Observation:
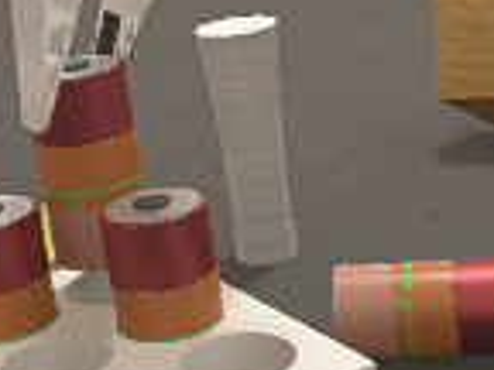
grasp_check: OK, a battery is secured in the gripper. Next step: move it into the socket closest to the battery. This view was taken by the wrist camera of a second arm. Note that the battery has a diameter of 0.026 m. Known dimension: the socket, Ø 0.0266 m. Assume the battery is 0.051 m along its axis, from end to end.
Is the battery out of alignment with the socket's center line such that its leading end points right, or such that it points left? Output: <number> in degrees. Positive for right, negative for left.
0
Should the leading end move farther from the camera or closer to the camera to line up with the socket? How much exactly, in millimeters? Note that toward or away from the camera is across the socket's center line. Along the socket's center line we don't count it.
Hard to tell from this view: probably between 7 mm closer and 4 mm farther. A closer look or another angle would help.
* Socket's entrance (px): [114, 283]
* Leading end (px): [105, 252]
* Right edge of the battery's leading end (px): [154, 243]
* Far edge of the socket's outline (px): [111, 265]
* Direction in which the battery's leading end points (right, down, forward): [0.15, 0.96, 0.24]
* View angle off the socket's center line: 68°
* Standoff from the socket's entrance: 9 mm
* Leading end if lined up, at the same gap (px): [108, 250]
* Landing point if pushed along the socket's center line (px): [110, 286]
